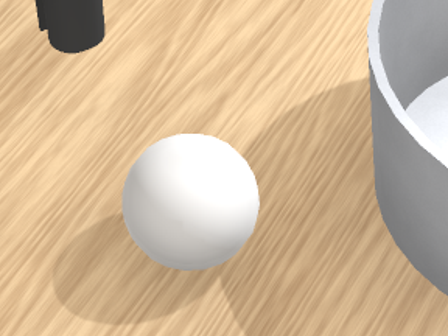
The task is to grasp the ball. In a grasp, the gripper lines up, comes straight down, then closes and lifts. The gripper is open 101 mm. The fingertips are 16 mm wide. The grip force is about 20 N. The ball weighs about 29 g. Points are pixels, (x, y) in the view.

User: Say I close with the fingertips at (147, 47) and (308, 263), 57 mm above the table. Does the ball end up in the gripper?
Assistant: No
